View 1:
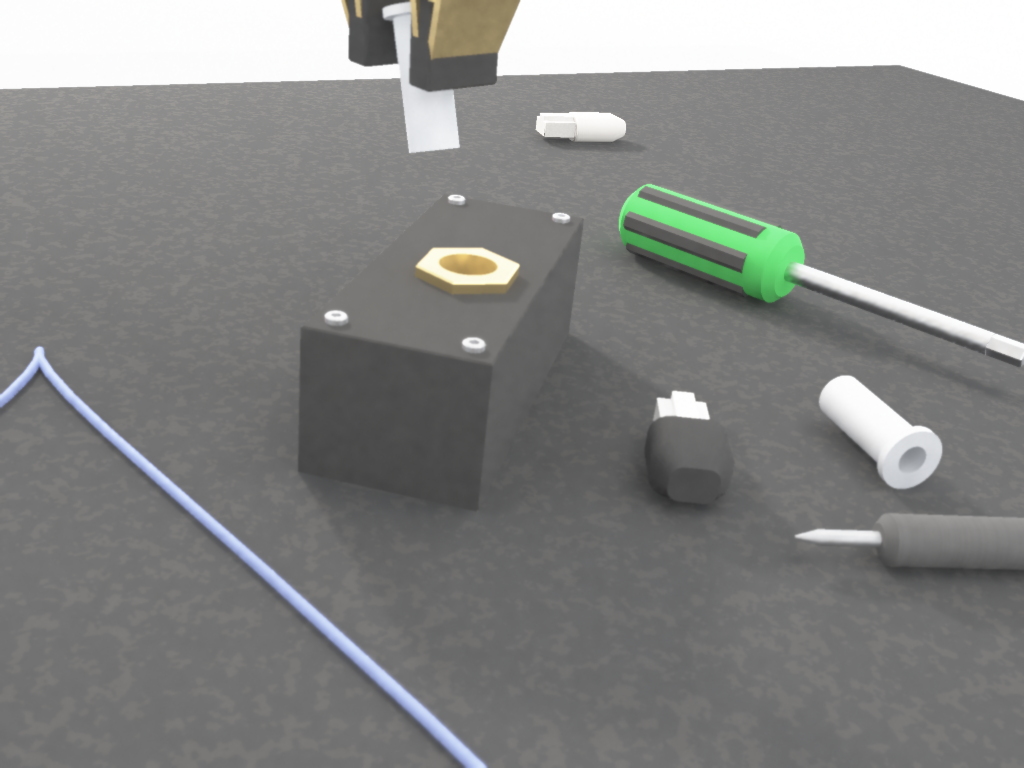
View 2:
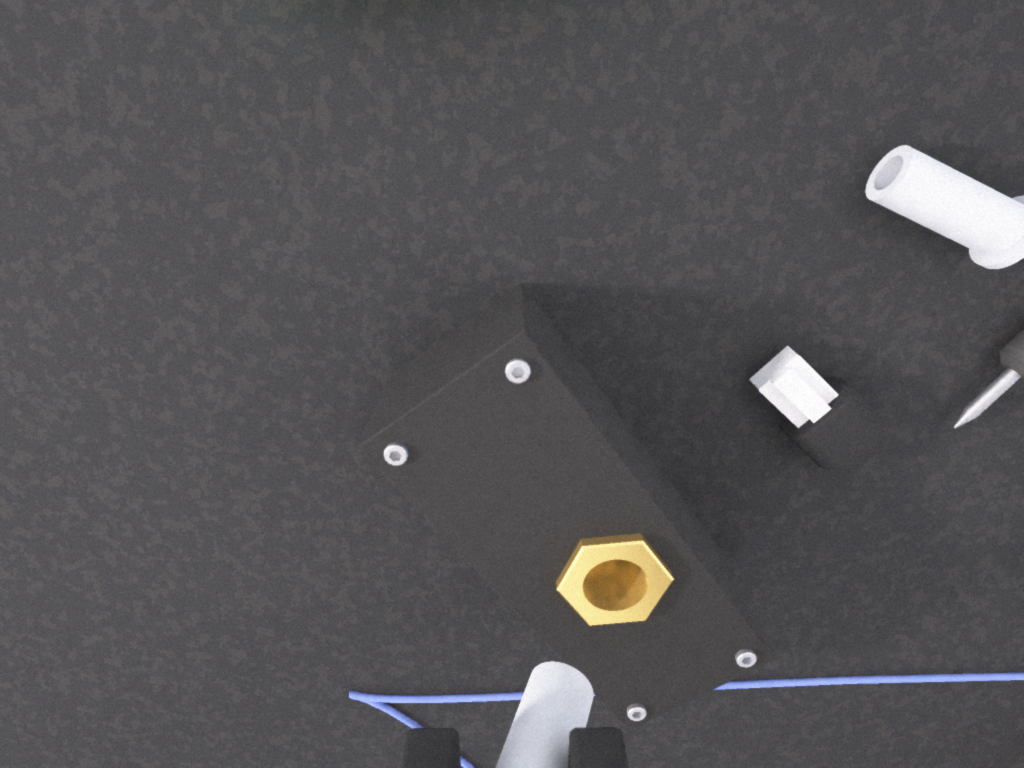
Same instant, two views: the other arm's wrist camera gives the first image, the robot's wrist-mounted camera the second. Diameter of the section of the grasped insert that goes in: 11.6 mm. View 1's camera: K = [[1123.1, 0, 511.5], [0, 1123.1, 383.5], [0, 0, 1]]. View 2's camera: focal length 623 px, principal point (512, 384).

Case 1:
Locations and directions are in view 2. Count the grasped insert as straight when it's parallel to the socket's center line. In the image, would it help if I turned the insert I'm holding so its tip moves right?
No
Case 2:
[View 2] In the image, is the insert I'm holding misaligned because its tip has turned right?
Yes
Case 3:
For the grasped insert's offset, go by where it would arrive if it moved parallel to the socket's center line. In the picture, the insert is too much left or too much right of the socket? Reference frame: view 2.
Too much left
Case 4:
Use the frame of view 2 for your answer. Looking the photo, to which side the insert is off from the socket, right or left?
Left
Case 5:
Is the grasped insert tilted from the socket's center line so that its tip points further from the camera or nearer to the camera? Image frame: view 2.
further
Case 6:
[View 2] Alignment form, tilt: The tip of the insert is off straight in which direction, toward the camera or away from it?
The tip is off straight by 4° away from the camera.
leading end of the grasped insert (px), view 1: (434, 150)
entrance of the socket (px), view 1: (468, 264)
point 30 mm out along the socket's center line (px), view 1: (479, 136)
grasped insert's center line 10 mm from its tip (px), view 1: (429, 105)
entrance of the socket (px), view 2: (615, 585)
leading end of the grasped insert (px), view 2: (561, 687)
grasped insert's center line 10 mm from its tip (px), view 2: (546, 735)
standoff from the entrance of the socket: 23.6 mm
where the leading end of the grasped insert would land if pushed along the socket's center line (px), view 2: (553, 593)
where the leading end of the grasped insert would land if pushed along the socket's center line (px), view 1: (427, 247)
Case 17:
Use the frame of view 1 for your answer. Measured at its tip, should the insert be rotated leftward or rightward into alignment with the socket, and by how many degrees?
Leftward, 11°
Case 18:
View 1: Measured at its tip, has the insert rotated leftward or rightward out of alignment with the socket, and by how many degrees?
Rightward, 11°
